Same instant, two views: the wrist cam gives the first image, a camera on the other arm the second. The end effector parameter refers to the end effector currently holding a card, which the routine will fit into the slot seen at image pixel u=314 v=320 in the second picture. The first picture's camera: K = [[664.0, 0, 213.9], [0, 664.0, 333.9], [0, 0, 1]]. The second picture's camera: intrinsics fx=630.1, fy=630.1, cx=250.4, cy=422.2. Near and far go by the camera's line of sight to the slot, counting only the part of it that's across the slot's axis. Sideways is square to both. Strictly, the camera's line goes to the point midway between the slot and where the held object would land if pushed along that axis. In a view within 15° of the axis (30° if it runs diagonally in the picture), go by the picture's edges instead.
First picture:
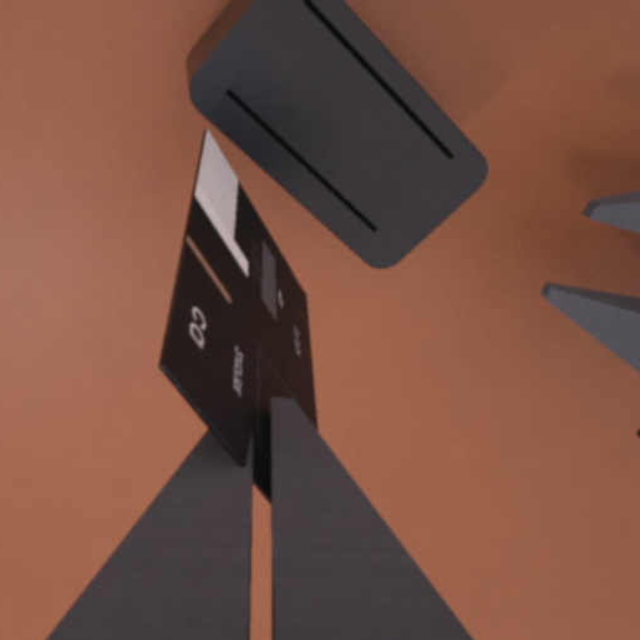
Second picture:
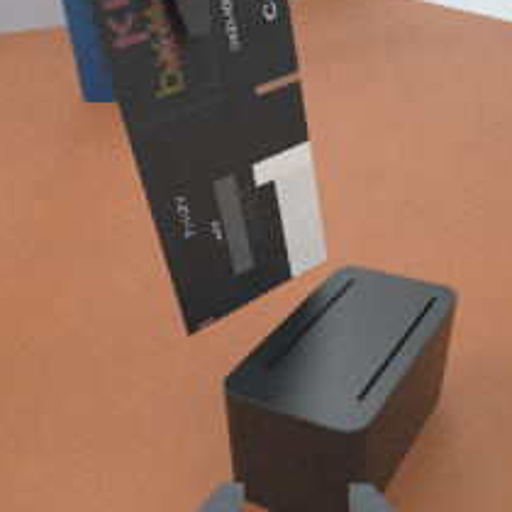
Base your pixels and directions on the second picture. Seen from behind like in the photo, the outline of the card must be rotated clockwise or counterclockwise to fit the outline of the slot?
counterclockwise
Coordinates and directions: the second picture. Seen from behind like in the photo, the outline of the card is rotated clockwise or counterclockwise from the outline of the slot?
clockwise
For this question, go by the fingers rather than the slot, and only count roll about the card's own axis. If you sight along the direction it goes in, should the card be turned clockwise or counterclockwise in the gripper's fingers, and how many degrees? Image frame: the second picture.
Clockwise, 28 degrees
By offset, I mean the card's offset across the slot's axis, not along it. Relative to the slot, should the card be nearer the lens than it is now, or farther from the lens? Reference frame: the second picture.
Nearer
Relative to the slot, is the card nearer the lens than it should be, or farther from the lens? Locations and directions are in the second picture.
Farther
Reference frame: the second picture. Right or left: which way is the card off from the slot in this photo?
It's off to the left.
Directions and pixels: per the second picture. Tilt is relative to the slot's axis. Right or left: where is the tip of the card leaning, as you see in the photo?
right
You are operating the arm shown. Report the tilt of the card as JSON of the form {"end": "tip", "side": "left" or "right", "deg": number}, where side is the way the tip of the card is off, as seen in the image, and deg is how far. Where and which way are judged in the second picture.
{"end": "tip", "side": "right", "deg": 9}
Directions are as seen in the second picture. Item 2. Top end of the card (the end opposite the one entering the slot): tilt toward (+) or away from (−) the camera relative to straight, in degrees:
-5°
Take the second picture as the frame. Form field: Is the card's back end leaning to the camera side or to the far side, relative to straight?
The back end leans 5° to the far side.
